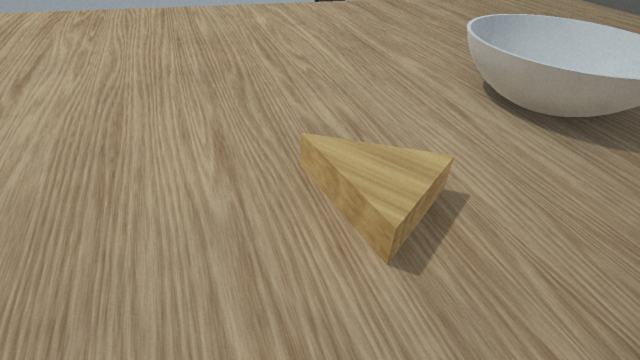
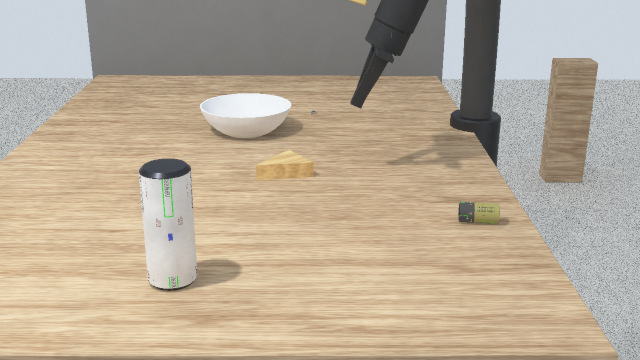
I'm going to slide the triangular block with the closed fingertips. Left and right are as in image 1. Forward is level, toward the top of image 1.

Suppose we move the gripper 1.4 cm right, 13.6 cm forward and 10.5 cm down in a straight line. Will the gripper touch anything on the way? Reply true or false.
true
